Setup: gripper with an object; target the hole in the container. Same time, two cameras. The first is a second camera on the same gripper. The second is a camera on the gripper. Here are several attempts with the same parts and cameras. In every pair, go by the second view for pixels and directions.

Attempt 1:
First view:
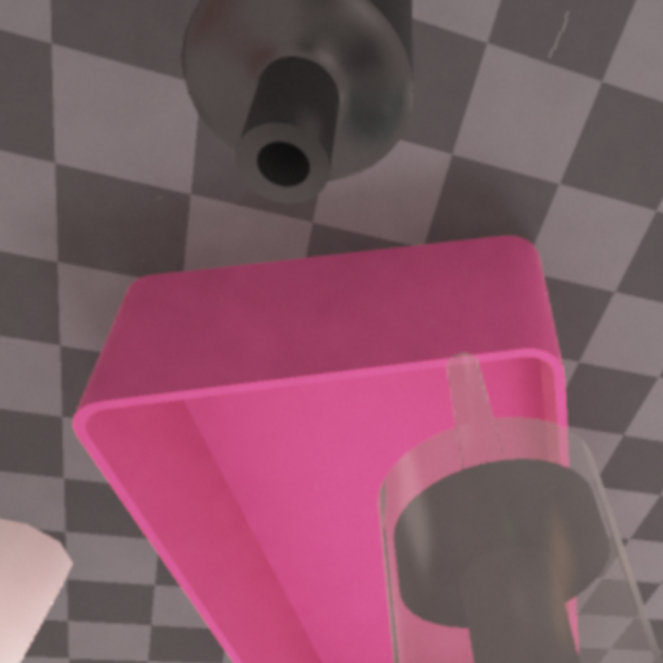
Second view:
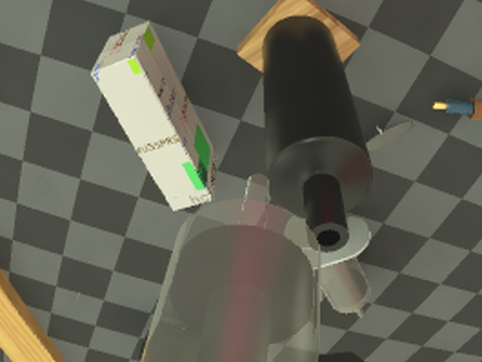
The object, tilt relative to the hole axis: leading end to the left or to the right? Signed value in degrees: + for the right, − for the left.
5

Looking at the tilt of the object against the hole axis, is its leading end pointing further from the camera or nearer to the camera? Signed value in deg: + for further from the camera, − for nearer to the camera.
3

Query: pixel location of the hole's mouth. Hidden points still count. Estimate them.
(328, 238)

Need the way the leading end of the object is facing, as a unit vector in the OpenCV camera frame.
[0.12, -0.59, 0.80]

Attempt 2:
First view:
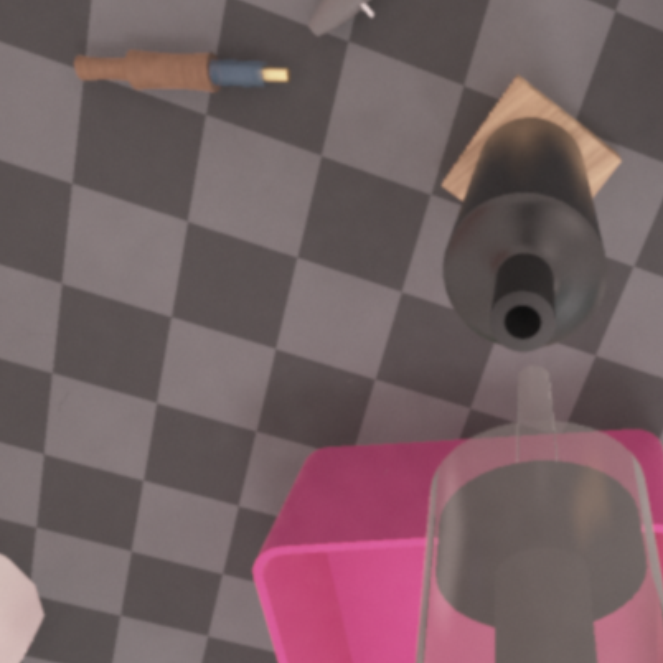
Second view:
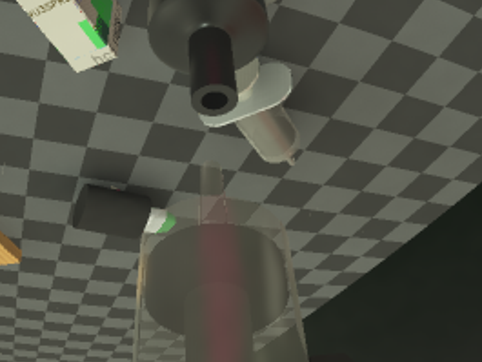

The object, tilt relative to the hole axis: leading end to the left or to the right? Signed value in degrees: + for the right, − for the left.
1

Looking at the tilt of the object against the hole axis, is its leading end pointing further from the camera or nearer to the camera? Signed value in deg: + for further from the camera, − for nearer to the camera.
15

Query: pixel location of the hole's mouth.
(214, 100)

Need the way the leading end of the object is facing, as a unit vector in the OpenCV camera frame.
[-0.07, -0.66, 0.75]

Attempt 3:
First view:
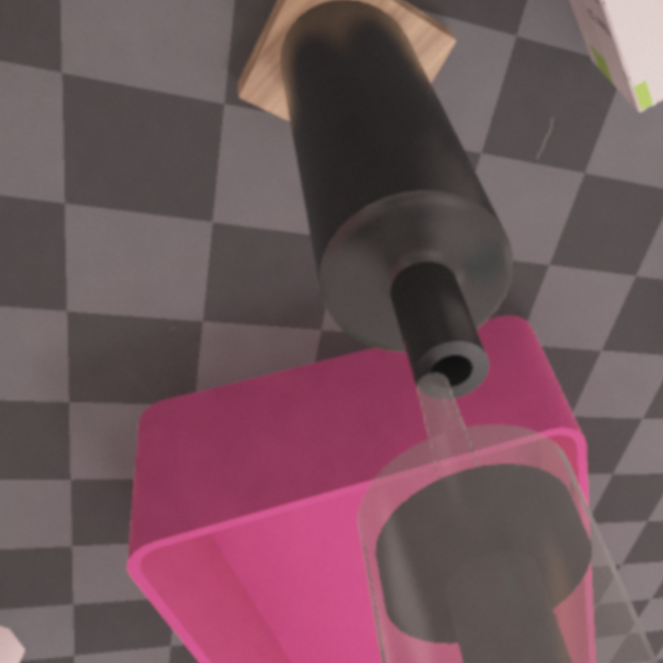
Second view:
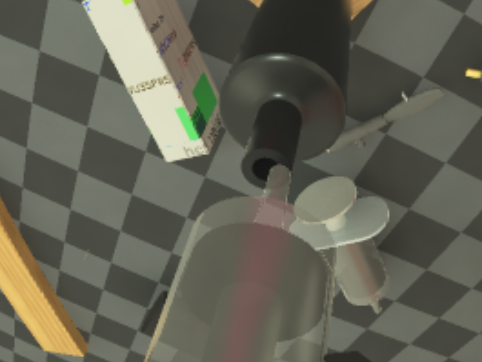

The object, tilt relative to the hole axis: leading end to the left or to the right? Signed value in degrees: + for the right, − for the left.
0

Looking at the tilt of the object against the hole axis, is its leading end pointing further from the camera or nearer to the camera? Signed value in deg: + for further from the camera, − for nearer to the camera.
-1

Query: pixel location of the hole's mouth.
(266, 169)

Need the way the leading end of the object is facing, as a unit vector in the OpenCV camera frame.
[0.19, -0.63, 0.75]

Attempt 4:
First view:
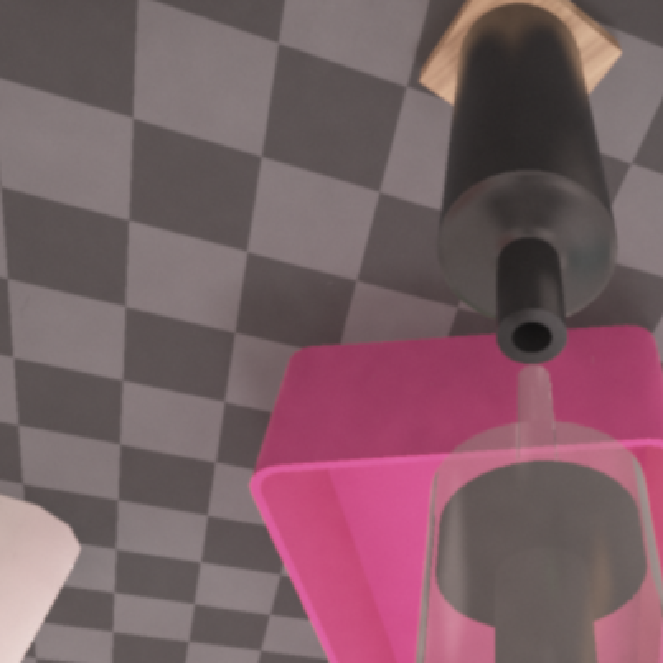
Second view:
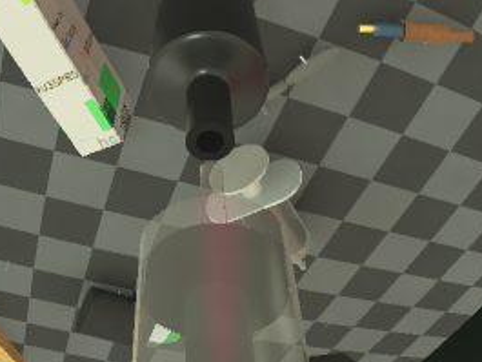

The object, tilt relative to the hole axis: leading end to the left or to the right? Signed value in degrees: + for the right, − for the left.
0

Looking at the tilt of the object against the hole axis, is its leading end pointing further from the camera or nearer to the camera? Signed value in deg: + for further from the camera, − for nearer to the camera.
0

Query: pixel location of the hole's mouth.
(210, 142)

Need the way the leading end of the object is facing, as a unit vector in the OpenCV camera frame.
[-0.07, -0.66, 0.75]

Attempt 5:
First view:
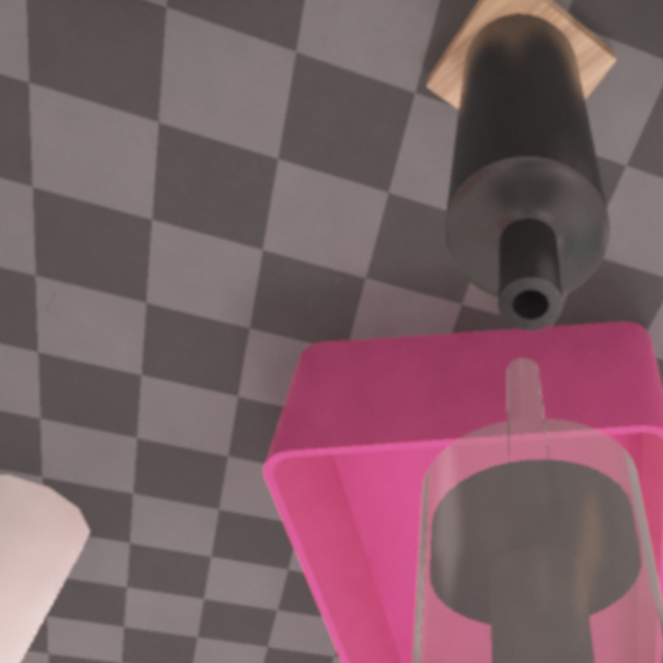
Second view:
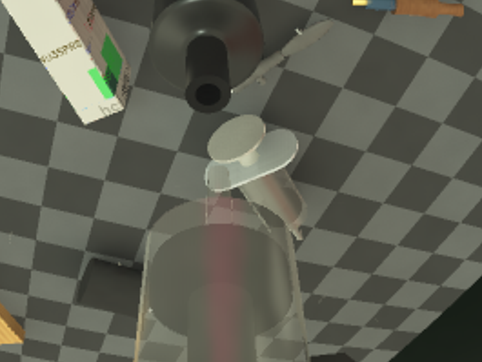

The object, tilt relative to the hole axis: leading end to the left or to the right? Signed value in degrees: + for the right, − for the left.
2

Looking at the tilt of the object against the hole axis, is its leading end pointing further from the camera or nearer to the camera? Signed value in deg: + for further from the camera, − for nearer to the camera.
3

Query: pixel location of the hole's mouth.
(208, 94)

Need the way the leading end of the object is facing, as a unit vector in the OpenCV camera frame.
[-0.04, -0.63, 0.77]

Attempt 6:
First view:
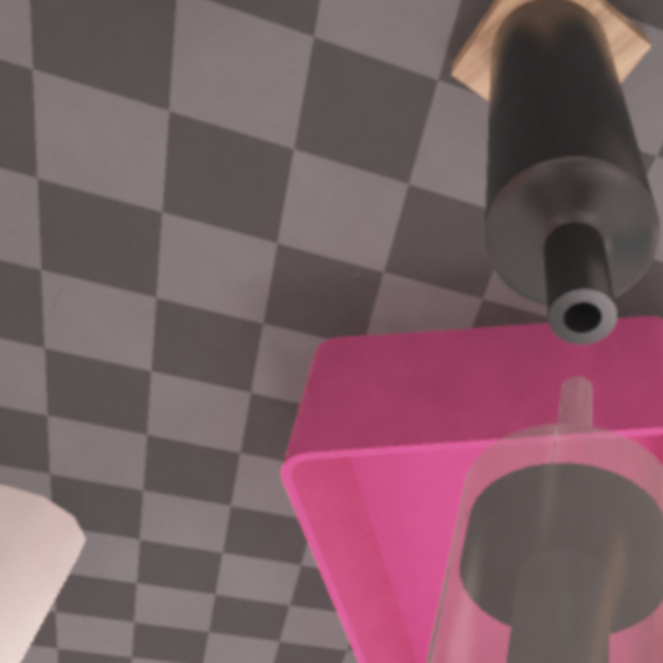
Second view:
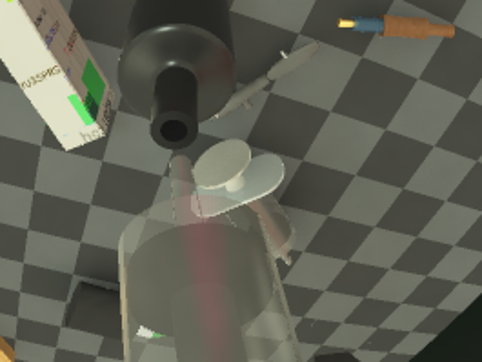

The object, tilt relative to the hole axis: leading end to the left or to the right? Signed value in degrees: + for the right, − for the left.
-7

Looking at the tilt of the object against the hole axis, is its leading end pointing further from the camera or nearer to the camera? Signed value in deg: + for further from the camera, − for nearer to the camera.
-2

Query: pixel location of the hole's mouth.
(173, 130)

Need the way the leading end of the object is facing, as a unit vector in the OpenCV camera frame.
[-0.18, -0.68, 0.71]
